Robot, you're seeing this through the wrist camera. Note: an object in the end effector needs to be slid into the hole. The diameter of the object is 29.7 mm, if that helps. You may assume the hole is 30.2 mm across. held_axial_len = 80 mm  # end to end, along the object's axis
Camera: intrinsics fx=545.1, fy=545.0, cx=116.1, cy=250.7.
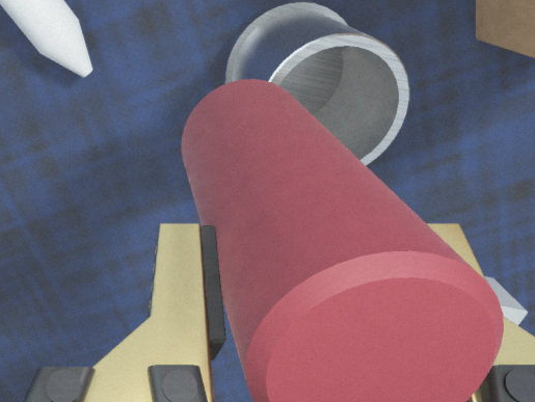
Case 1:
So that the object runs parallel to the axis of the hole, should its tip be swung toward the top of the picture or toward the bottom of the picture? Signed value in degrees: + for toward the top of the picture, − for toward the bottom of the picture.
0
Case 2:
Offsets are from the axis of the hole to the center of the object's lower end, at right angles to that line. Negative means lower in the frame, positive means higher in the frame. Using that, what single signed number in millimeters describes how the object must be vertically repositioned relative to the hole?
+6.3 mm
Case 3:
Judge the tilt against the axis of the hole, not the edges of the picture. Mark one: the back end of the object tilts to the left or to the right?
right
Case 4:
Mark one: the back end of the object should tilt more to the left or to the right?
left
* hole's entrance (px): (333, 112)
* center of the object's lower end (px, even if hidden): (241, 139)
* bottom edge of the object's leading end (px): (235, 188)
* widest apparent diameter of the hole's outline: 139 px
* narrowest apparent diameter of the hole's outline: 114 px
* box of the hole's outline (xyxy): [269, 46, 398, 170]
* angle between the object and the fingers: 32°
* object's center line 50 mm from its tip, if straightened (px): (292, 240)
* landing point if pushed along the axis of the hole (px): (240, 136)
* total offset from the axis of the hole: 22.3 mm
